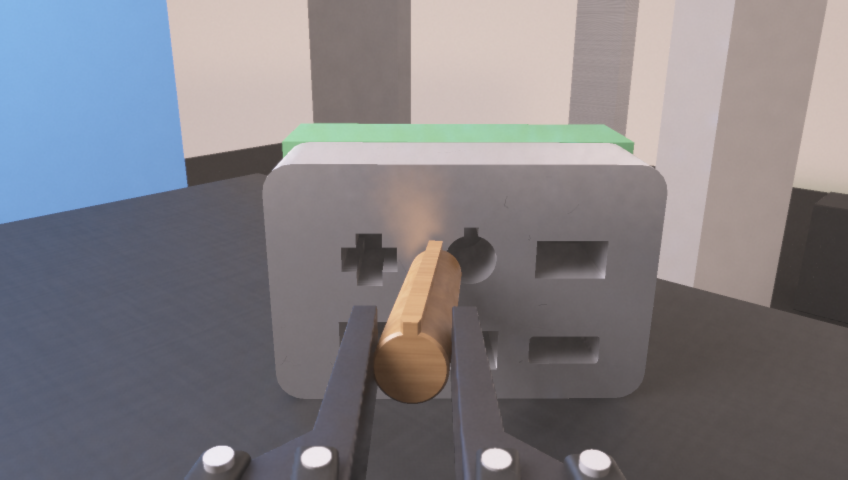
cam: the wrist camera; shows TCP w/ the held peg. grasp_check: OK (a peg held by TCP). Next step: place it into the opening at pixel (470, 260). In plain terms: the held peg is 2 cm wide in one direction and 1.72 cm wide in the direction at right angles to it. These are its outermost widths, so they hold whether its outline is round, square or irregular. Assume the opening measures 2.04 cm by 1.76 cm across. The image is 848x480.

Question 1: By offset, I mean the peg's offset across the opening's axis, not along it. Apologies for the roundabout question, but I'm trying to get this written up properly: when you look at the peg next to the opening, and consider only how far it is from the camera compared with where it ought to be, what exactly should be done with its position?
Move it closer to the camera
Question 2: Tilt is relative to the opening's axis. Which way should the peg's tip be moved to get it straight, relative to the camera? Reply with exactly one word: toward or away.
toward
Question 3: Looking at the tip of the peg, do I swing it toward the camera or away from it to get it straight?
Toward
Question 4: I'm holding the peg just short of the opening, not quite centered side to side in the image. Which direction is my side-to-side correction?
Rightward.
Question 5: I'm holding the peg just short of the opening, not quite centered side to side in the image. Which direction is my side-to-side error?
Leftward.
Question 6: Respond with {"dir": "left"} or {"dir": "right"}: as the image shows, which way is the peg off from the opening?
{"dir": "left"}
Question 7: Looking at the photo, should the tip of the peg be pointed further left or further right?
It should be pointed further left.
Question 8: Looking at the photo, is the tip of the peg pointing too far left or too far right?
It's pointing too far right.
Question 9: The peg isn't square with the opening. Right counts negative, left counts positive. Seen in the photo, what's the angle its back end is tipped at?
4.7°
